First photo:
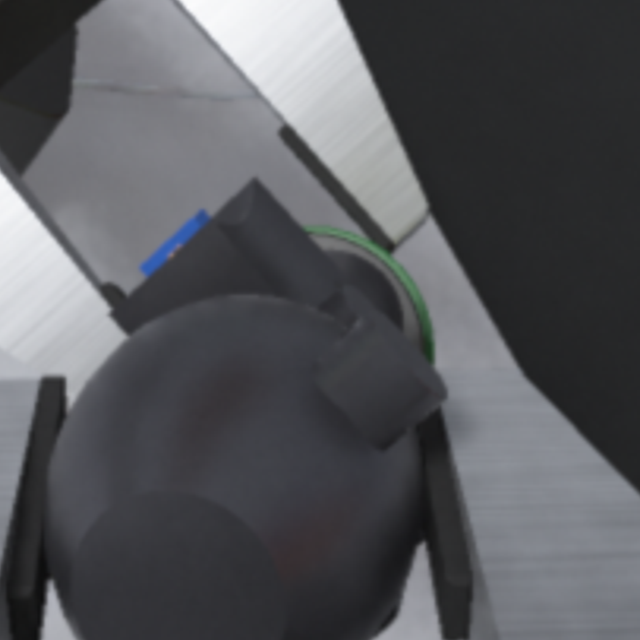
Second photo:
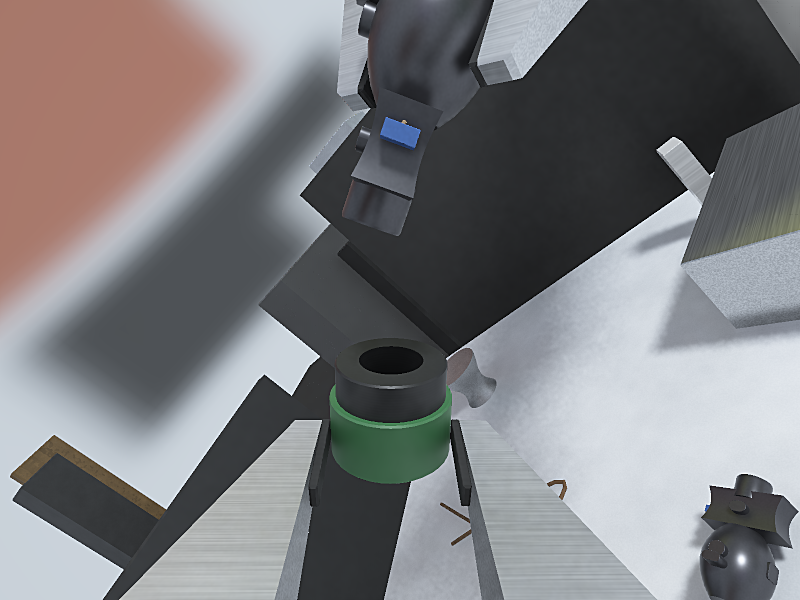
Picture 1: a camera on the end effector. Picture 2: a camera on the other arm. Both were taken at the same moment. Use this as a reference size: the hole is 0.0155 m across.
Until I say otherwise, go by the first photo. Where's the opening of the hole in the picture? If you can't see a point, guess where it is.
(309, 347)
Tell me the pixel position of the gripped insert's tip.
(335, 316)
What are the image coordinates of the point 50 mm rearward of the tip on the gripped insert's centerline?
(201, 555)
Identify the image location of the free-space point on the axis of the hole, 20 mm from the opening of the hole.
(299, 344)
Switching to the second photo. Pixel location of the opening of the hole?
(391, 359)
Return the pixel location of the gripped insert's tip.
(370, 226)
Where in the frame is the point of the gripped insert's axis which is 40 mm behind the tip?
(432, 42)
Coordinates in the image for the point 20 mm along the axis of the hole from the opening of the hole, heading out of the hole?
(391, 279)
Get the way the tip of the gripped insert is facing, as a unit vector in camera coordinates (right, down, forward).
[-0.33, 0.93, 0.14]
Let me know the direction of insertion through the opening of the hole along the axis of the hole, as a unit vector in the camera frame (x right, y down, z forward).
[-0.01, 0.95, 0.32]
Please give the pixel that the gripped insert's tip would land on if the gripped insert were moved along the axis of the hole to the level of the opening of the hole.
(371, 357)
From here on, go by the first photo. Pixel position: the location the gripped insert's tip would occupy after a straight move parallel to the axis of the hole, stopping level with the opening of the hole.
(344, 326)
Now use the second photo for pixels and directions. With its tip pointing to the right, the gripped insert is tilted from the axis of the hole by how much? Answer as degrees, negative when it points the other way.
-19
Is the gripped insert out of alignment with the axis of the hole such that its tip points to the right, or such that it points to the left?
left
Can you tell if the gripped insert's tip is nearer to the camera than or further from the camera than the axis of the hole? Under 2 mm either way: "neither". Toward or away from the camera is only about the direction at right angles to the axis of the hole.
neither
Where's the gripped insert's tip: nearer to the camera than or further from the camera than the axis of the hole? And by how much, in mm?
further, 1.0 mm
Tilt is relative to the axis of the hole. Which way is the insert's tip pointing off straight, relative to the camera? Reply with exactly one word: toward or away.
toward
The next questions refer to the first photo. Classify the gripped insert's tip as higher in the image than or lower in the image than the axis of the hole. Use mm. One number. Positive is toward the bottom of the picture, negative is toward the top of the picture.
-2.4
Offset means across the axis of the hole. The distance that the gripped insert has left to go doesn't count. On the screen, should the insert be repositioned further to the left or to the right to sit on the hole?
It should be repositioned further to the left.
